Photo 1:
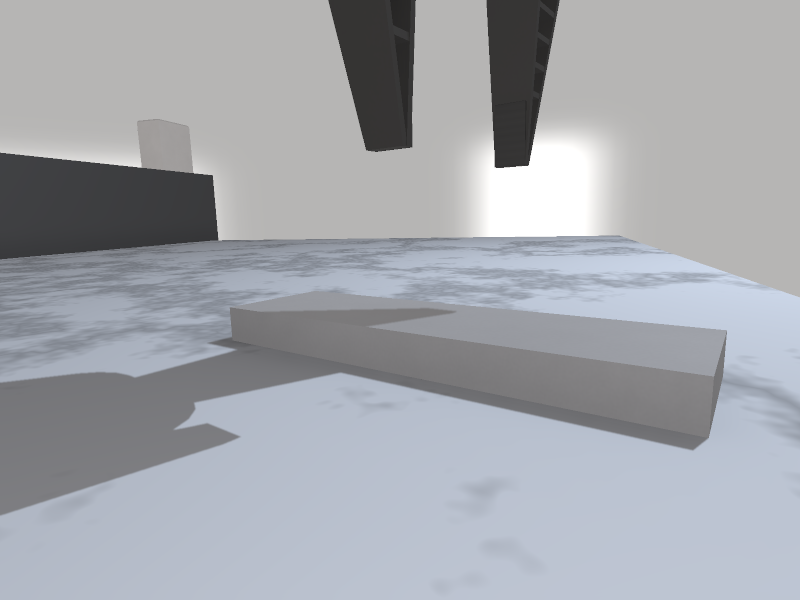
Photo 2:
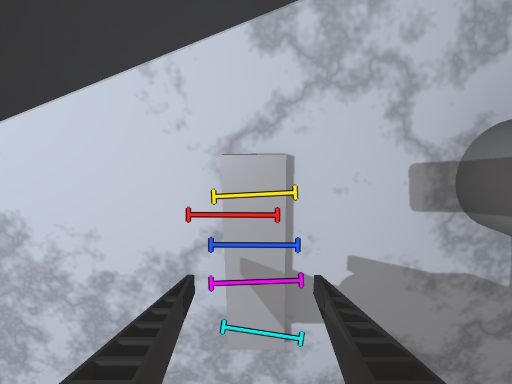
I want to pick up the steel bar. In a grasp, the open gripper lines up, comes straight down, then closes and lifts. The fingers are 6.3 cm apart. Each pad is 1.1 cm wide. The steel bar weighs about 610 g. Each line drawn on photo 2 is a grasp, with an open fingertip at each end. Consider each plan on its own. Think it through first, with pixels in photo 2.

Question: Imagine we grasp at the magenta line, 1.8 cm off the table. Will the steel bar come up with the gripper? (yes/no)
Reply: Open fingertips: (211, 283) and (301, 280)
Way in: clear.
Between the pads: nothing. They close 0.6 cm short of it.
Answer: no

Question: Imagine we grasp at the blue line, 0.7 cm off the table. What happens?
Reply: Open fingertips: (210, 244) and (297, 245)
Way in: clear.
The fingers overlap it by 0.6 cm from their tips.
Width at the pads: 4.2 cm
Once gripped, the pads press on it head-on.
Weight: about 610 g
Center of mass: (254, 256), 0.9 cm horizontally from the middle of where it's gripped
The pads can hold that.
Answer: It's held firmly, and lifts cleanly.
